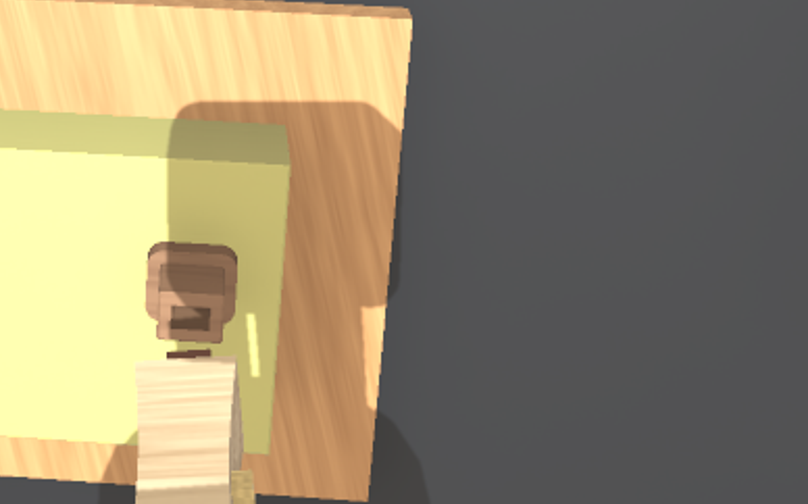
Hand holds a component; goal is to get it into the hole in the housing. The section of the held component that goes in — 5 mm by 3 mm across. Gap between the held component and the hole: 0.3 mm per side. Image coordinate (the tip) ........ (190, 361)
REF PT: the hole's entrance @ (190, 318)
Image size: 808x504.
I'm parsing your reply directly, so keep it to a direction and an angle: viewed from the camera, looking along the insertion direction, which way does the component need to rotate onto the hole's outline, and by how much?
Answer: clockwise 8°
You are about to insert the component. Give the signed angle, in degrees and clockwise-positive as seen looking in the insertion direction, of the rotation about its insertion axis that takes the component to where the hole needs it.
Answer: +8°
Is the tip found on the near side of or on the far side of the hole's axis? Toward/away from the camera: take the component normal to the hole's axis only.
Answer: Near side
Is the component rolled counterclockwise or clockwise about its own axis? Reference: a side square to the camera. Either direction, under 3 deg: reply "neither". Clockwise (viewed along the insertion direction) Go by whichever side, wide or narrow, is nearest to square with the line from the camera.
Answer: Counterclockwise
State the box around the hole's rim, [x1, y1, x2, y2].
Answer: [170, 306, 210, 331]
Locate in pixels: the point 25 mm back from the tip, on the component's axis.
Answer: (187, 487)
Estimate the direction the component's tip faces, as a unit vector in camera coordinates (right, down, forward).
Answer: [0.07, -0.27, 0.96]
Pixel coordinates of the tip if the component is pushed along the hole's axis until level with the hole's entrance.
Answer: (193, 184)
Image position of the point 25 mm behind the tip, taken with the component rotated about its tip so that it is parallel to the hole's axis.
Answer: (187, 487)
